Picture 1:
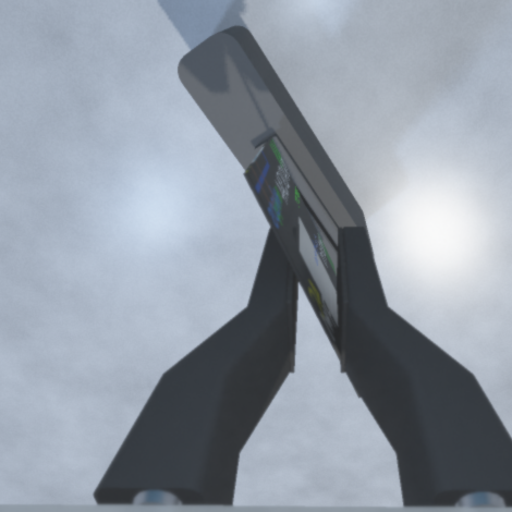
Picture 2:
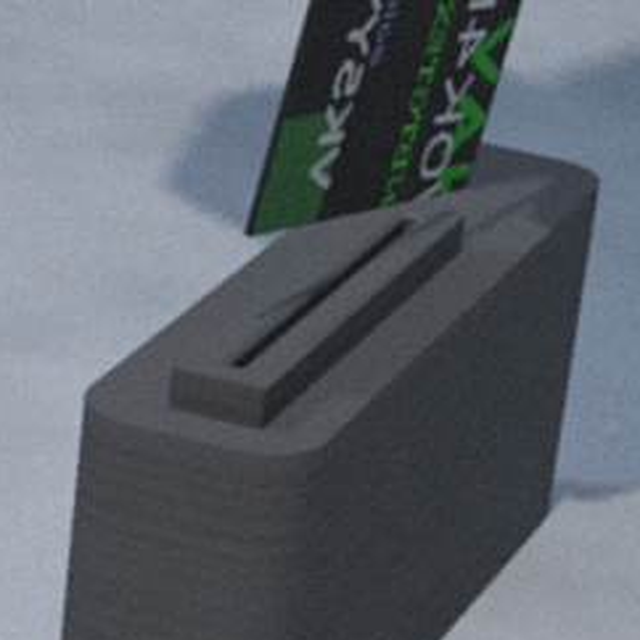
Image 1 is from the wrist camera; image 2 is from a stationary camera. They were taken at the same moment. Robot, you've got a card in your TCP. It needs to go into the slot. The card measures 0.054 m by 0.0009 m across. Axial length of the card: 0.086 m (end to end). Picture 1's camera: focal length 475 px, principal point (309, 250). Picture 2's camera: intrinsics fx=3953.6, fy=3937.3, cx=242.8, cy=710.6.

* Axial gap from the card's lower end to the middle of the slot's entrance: 6 mm
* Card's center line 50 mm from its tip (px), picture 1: (304, 242)
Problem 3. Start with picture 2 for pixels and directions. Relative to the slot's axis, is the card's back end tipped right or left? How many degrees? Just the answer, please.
Right, 8.8°
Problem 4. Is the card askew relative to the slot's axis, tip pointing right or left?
Left
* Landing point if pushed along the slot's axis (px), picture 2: (353, 269)
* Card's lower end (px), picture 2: (361, 211)
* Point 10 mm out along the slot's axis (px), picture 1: (310, 221)
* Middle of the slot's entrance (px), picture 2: (328, 285)
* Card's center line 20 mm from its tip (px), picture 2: (414, 26)
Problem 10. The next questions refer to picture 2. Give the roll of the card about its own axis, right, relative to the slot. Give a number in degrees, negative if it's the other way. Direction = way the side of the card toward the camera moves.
-7.1
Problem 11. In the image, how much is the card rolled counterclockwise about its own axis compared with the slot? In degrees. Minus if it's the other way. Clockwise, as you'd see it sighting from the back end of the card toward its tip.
-7.1
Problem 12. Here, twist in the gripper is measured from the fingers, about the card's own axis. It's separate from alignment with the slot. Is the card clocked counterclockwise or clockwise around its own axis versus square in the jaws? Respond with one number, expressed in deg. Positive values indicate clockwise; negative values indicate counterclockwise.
-24.9
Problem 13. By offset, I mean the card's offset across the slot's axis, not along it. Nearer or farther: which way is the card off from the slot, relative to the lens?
Farther
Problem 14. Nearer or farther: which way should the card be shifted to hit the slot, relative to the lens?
Nearer
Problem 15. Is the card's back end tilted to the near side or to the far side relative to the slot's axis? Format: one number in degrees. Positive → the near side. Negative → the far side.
-5.8
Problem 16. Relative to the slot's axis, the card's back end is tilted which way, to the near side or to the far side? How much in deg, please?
Far side, 5.8°
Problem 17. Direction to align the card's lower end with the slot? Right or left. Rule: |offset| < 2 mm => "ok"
Left
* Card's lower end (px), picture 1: (302, 203)
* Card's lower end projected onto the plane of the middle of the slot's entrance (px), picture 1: (303, 197)
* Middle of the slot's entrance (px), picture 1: (310, 210)
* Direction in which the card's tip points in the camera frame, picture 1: [-0.02, -0.31, 0.95]
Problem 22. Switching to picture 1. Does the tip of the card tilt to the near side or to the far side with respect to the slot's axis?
Far side
